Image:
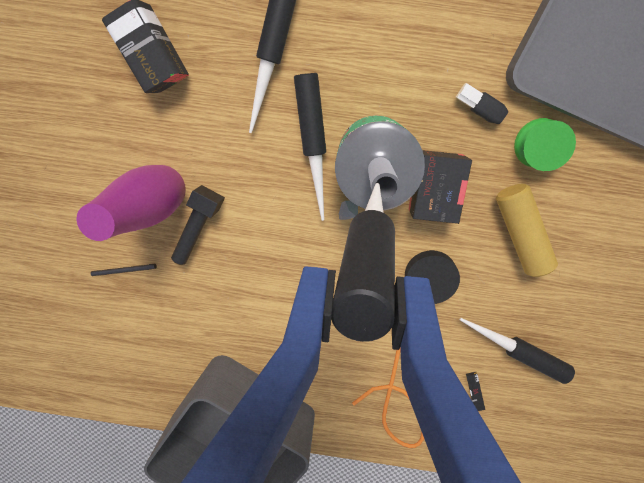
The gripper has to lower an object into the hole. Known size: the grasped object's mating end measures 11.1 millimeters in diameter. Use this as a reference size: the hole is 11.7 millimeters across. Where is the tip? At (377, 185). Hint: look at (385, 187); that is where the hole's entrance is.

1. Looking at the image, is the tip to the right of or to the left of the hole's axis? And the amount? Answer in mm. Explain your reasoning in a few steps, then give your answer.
Tip at (377, 185), hole at (385, 187)
Gap along the axis ≈ 4.1 mm
Pushed straight in, it lands at (376, 183)
Its miss has a component of 9.2 px left
Scale that way ≈ 1.92 px/mm
Offset = 9.2 / 1.92 = 4.8 mm
Final answer: left, 4.8 mm
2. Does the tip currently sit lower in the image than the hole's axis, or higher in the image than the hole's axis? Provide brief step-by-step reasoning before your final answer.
Tip at (377, 185), hole at (385, 187)
Gap along the axis ≈ 4.1 mm
Pushed straight in, it lands at (376, 183)
Its miss has a component of 3.7 px toward the top of the picture
Scale that way ≈ 1.88 px/mm
Offset = 3.7 / 1.88 = 2.0 mm
Final answer: higher
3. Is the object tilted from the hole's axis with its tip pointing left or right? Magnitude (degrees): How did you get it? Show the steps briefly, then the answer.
Tip at (377, 185)
50 mm back along its center line: (372, 225)
If it were straight, that would be at (383, 210)
The difference has a component of 10.2 px left
At about 2.45 px/mm, that's 10.2 / 2.45 = 4.2 mm
Its back end leans asin(4.2 / 50) = 5° that way, so its tip points right
Final answer: right, 5°
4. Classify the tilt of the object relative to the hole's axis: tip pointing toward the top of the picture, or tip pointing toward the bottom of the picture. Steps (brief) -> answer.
Tip at (377, 185)
50 mm back along its center line: (372, 225)
If it were straight, that would be at (383, 210)
The difference has a component of 15.3 px toward the bottom of the picture
At about 2.34 px/mm, that's 15.3 / 2.34 = 6.5 mm
Its back end leans asin(6.5 / 50) = 7° that way, so its tip points toward the top of the picture
Final answer: up
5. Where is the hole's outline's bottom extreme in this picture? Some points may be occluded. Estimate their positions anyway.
(385, 198)
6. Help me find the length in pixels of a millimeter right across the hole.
1.9
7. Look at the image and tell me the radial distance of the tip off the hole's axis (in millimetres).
5.2 mm
